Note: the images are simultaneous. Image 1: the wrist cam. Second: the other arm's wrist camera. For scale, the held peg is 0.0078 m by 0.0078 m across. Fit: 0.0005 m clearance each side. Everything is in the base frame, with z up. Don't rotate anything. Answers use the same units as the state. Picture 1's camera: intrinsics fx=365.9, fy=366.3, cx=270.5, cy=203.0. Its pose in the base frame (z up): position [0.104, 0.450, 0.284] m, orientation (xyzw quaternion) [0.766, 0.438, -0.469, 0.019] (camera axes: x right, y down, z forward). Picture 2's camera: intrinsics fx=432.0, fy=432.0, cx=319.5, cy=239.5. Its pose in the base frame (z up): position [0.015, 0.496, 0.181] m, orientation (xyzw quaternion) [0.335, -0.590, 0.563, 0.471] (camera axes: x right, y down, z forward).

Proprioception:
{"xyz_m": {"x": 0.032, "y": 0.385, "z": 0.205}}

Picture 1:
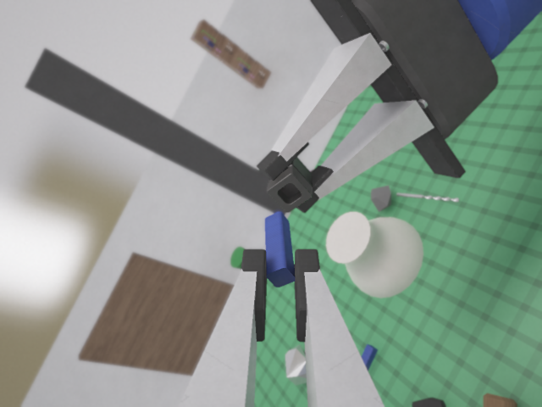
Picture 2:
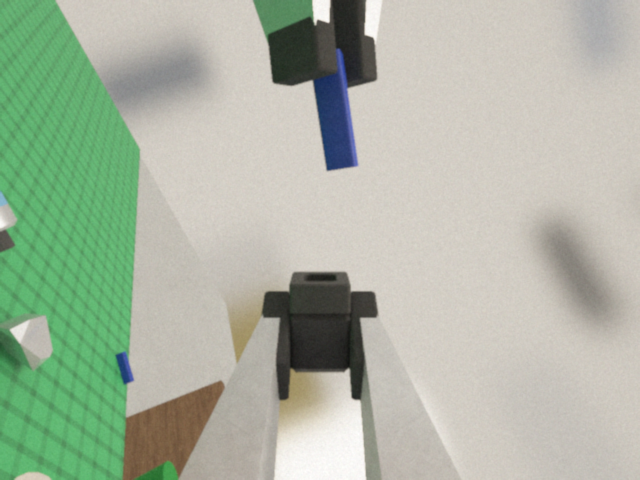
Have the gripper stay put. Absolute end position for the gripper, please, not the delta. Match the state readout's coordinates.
{"x": 0.032, "y": 0.385, "z": 0.205}

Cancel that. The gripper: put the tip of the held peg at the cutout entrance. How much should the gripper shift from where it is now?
{"x": -0.025, "y": -0.001, "z": -0.015}
